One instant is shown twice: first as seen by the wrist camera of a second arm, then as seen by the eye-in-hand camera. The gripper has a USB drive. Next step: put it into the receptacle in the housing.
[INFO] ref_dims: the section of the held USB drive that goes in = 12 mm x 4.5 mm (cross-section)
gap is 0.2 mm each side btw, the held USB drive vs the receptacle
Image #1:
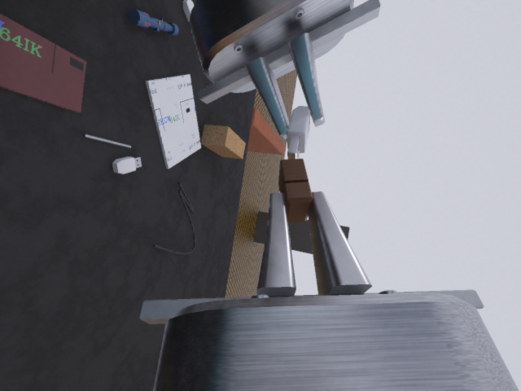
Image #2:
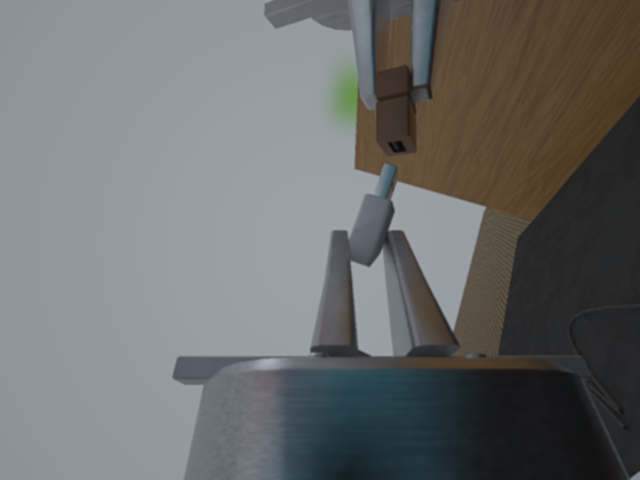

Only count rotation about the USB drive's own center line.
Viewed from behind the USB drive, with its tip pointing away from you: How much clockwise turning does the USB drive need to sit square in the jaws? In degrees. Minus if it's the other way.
18
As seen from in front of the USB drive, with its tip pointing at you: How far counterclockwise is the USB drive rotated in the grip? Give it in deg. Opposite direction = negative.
-18
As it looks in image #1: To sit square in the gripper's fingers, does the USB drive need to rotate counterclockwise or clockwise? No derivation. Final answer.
counterclockwise
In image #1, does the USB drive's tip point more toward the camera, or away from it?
toward
